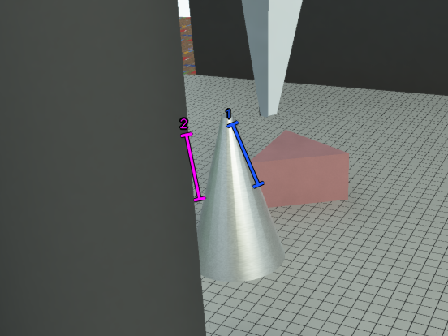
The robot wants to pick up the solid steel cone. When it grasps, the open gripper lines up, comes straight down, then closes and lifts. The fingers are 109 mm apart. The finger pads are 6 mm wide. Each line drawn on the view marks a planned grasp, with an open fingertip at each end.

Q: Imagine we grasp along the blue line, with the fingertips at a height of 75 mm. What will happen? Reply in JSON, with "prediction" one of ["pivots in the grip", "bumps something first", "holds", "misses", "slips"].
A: {"prediction": "slips"}
